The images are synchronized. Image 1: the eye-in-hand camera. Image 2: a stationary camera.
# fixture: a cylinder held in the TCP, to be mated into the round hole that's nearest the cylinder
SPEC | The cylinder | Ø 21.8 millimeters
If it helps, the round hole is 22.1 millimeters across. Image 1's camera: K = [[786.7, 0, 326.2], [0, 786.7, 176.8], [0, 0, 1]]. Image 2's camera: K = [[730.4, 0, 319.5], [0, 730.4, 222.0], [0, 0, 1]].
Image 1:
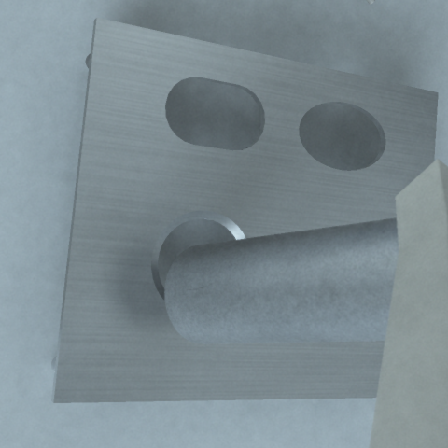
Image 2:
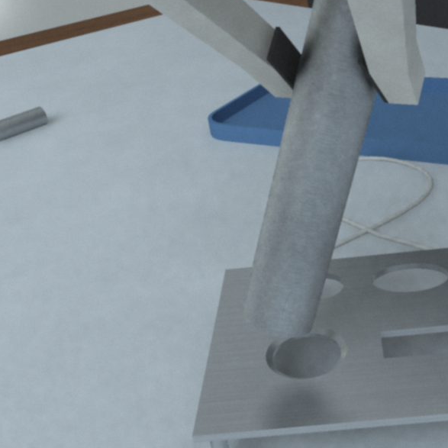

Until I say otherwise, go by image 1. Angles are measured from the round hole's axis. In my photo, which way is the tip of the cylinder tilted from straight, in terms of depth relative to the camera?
Toward the camera
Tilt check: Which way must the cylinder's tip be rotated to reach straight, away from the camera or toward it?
The tip must be rotated 19.8° away from the camera.
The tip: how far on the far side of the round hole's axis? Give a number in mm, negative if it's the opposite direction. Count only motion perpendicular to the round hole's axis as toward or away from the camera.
-6.0
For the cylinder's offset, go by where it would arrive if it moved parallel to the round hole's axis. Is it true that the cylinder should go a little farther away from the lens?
Yes
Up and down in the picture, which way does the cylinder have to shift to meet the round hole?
Up
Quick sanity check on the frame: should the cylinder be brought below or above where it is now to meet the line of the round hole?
Above
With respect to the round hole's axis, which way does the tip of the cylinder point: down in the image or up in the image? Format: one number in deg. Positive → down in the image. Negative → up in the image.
8.5
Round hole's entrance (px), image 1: (203, 263)
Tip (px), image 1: (203, 293)
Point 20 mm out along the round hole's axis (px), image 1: (235, 266)
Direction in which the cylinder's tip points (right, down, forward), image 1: [-0.77, 0.15, 0.62]
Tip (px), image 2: (277, 317)
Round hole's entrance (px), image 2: (306, 351)
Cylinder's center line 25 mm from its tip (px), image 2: (296, 242)
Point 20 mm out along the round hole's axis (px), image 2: (298, 299)
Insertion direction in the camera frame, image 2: [0.11, 0.88, 0.47]
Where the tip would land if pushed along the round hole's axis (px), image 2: (285, 366)
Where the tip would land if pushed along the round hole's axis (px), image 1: (175, 289)
